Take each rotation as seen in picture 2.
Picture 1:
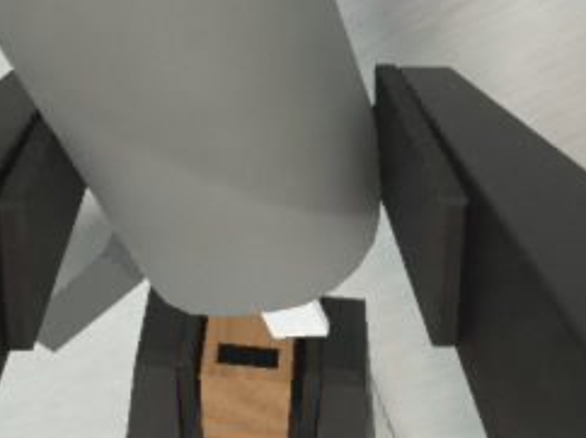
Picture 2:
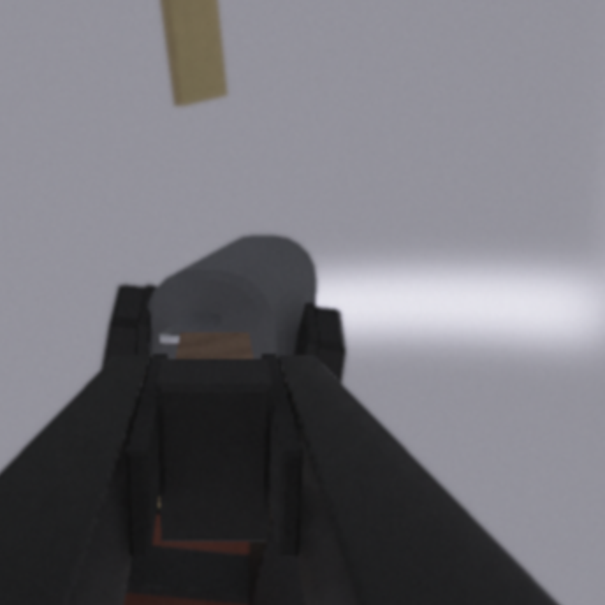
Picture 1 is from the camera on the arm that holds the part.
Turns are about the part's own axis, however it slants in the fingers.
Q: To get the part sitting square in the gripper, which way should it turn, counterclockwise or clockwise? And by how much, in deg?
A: 9° clockwise

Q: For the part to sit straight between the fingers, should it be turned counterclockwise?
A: no
